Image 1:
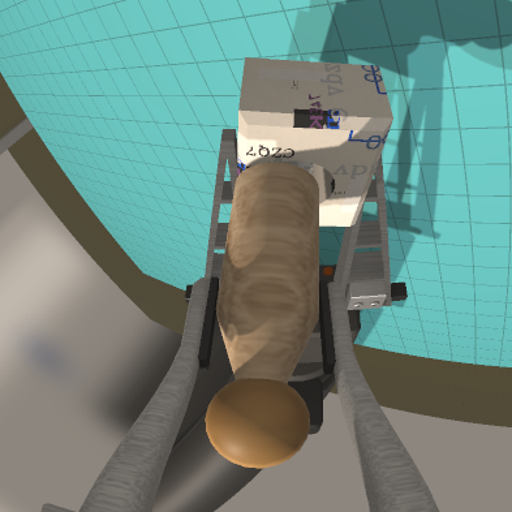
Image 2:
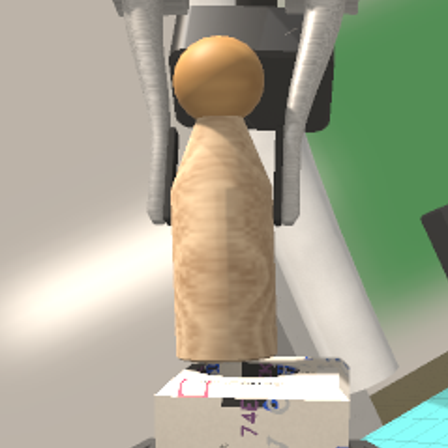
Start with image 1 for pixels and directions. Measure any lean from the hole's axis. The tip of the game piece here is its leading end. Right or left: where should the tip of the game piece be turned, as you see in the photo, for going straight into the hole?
left

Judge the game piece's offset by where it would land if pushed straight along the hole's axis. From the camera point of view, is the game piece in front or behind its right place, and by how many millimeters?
In front, 3.0 mm

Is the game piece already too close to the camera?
Yes

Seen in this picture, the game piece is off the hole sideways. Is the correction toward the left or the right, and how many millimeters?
Toward the right, 4.4 mm

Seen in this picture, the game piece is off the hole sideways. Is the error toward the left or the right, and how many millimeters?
Toward the left, 4.4 mm

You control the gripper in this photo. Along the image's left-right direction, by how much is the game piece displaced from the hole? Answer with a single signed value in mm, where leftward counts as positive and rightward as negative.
+4.4 mm
